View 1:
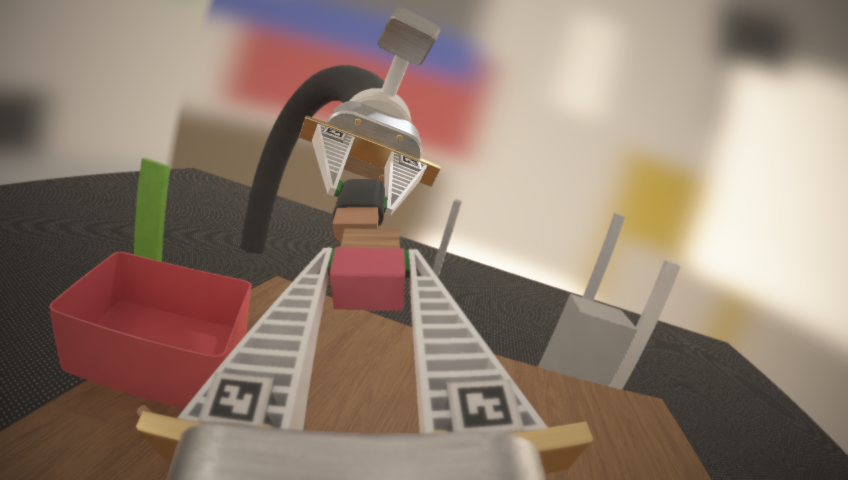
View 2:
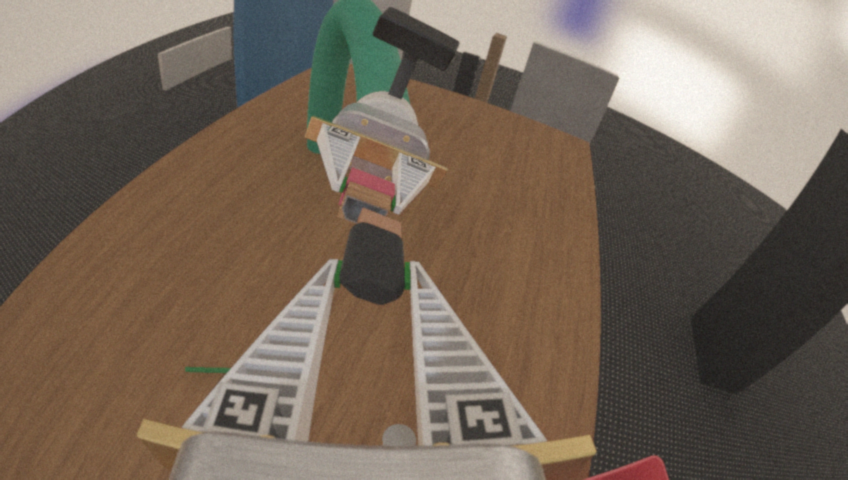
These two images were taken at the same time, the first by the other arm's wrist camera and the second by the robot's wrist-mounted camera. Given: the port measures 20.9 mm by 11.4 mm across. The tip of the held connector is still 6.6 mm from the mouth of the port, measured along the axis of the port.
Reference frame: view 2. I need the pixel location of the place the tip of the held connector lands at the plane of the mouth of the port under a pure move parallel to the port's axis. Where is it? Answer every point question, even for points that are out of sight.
(378, 218)
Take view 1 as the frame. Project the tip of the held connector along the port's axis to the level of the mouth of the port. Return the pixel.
(353, 241)
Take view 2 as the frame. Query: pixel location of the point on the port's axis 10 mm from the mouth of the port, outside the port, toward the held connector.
(361, 222)
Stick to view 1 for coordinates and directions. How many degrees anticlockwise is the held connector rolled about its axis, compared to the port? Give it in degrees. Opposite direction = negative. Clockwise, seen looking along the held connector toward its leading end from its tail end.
-2
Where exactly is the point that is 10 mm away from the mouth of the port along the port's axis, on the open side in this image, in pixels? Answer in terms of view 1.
(372, 231)
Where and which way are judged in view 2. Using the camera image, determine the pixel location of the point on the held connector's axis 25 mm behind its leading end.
(375, 250)
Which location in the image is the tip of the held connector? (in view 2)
(377, 224)
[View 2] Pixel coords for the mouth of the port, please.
(363, 213)
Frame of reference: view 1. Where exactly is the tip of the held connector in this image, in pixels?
(355, 233)
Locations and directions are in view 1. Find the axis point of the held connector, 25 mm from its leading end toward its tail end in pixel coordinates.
(359, 209)
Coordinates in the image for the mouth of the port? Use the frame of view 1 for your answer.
(371, 242)
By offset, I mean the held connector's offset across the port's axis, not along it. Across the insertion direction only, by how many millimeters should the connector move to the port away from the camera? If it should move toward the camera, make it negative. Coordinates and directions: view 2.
-1 mm
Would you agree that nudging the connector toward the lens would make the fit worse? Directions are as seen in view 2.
No
